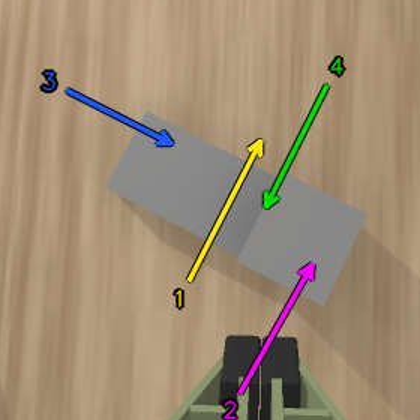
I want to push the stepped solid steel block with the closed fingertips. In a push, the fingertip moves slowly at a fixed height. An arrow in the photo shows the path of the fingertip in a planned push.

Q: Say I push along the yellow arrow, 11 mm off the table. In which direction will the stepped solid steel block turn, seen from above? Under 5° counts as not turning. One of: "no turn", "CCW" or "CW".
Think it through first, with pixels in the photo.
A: The push goes from [189, 279] to [260, 141].
In the photo, it goes mostly up.
The center of mass is at [260, 217].
The push's line passes left of the center of mass.
Pushing up, left of the center of mass, turns it clockwise.
Answer: CW
